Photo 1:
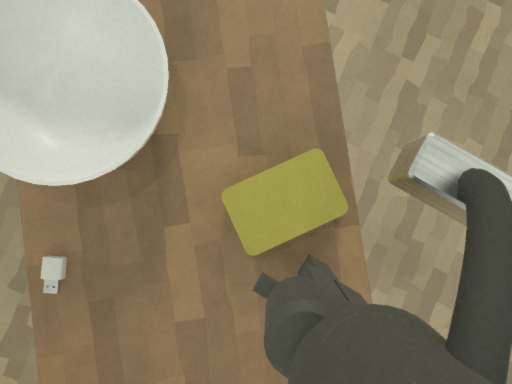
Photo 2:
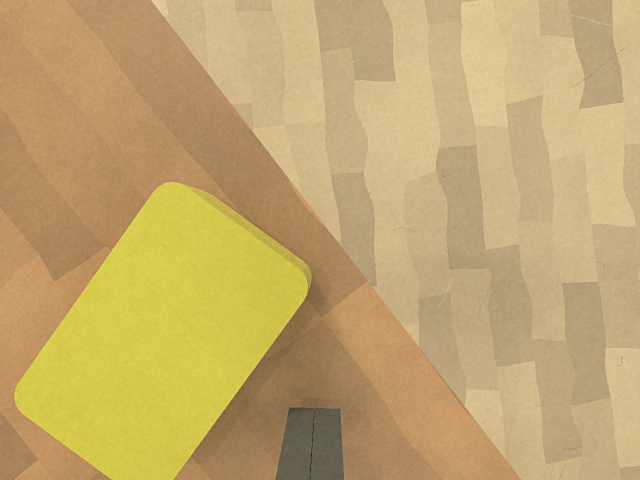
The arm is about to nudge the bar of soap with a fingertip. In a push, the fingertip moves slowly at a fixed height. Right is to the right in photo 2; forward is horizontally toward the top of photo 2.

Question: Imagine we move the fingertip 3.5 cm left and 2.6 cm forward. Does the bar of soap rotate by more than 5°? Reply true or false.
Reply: false
